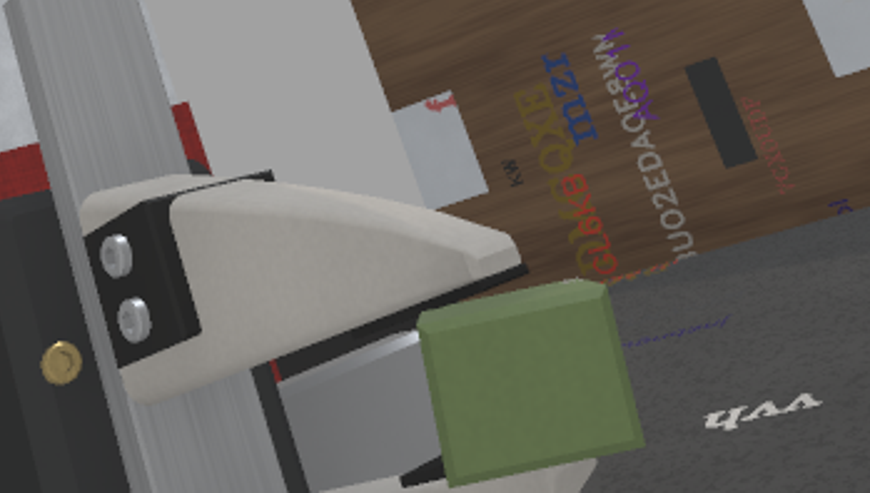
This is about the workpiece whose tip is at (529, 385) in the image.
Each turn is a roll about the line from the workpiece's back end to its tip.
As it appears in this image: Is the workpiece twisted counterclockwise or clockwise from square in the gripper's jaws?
Clockwise
